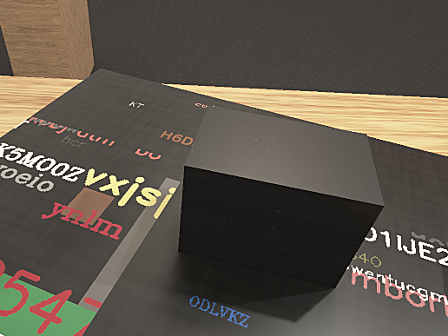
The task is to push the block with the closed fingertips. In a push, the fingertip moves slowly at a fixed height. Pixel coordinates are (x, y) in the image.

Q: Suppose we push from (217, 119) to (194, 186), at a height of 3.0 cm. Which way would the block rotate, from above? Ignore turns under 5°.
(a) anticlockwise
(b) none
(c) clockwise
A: a
